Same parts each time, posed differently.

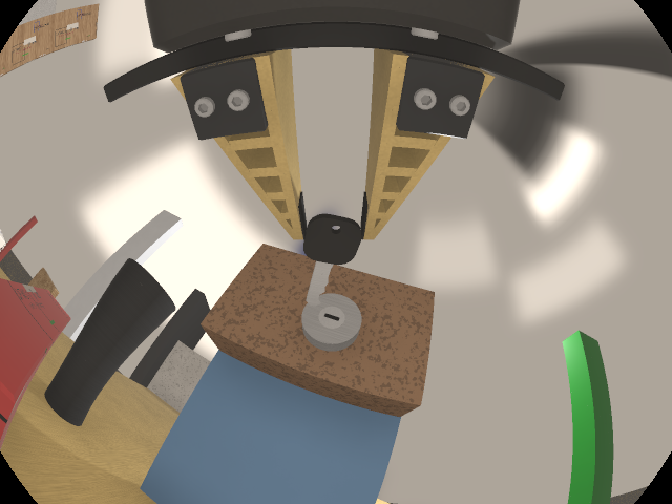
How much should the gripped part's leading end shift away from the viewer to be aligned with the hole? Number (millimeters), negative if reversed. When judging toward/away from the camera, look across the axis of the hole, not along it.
-4
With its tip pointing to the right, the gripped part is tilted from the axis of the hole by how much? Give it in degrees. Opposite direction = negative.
-11
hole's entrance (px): (331, 317)
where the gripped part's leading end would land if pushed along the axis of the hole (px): (312, 310)

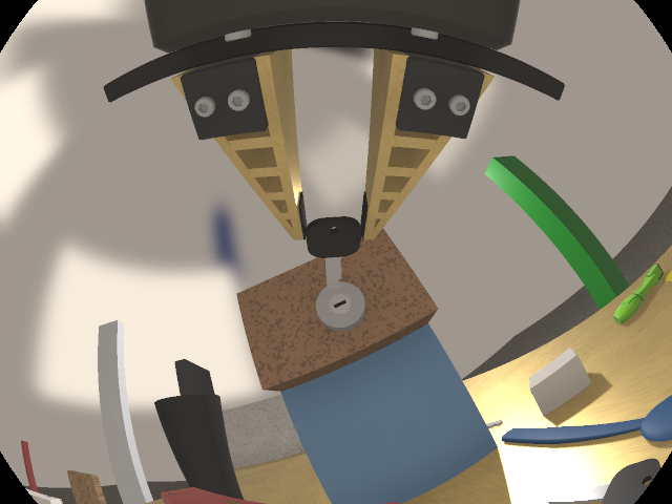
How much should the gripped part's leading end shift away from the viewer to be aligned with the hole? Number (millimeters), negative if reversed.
0
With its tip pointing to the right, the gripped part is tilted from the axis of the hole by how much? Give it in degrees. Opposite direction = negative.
-9
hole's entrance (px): (340, 304)
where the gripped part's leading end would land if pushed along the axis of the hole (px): (340, 303)

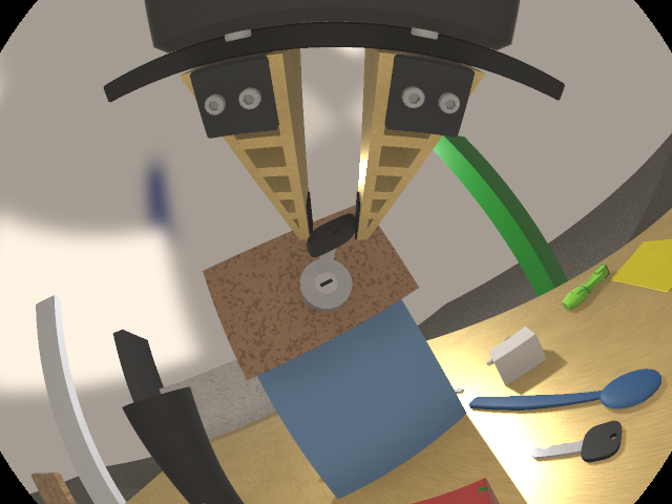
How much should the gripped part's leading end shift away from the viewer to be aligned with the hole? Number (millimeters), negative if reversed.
-3
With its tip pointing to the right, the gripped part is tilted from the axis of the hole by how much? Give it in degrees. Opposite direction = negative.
0
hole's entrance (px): (326, 282)
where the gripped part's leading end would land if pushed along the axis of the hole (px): (323, 277)

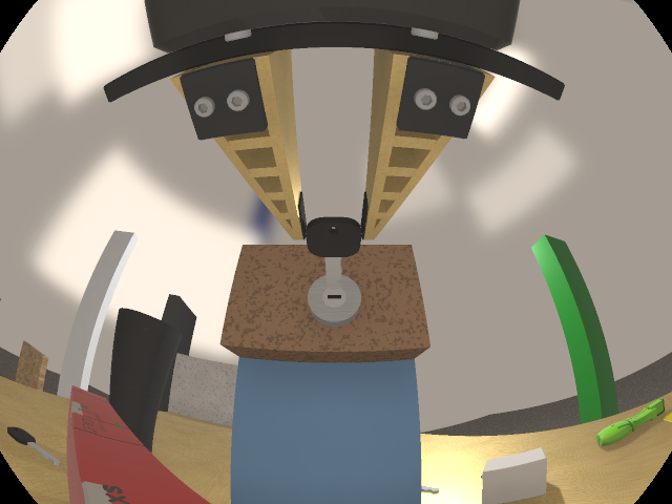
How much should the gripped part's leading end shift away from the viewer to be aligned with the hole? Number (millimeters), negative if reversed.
0
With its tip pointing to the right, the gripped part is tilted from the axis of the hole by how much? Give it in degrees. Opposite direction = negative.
0
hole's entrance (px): (334, 296)
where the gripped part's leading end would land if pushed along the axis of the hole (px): (334, 296)

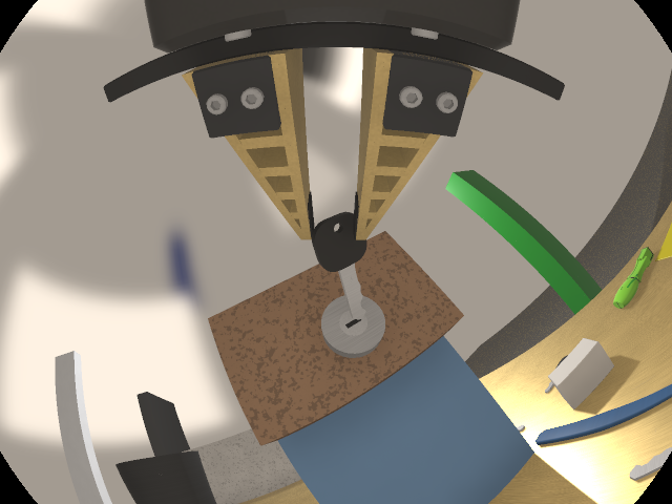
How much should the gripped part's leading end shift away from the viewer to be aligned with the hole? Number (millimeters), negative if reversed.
-3
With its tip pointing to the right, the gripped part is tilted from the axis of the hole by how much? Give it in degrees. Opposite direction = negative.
16
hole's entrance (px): (353, 322)
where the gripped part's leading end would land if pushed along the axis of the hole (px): (359, 318)

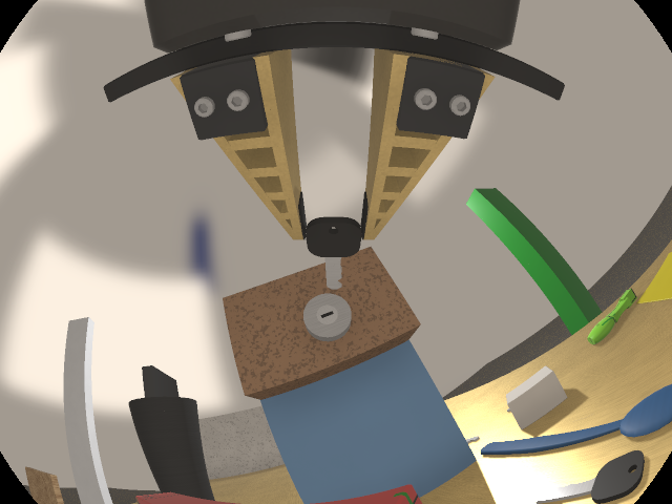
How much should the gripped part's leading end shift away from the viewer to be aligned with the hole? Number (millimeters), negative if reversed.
-2
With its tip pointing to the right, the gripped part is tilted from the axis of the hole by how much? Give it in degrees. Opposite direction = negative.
-1
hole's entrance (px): (327, 314)
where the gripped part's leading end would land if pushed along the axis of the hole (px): (335, 311)

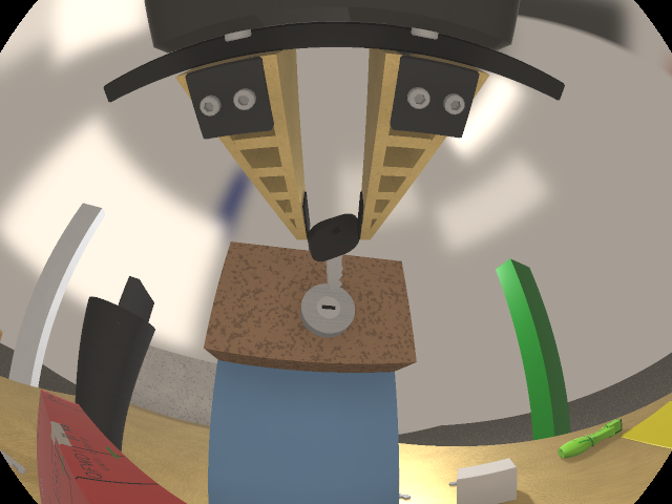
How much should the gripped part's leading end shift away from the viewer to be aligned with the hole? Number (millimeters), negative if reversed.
-6
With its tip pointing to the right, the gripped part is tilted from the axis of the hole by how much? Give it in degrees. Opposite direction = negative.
10
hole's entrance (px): (328, 307)
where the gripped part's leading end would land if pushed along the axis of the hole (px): (331, 297)

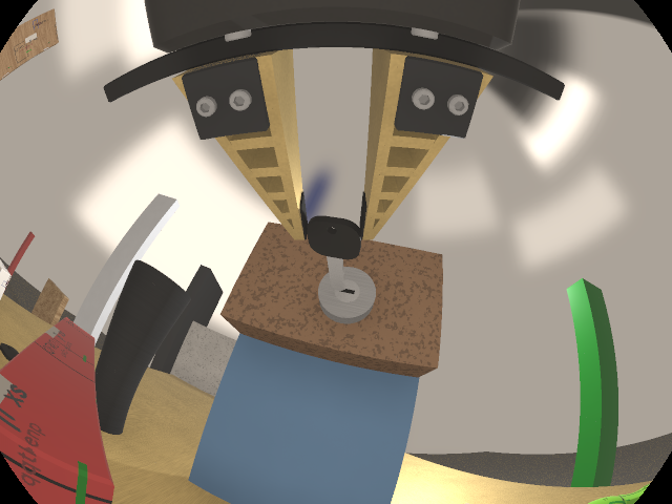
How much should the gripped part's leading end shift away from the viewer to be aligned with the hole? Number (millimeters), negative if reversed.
-1
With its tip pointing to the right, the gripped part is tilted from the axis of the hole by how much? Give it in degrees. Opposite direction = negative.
3
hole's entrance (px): (347, 290)
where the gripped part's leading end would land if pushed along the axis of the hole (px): (339, 289)
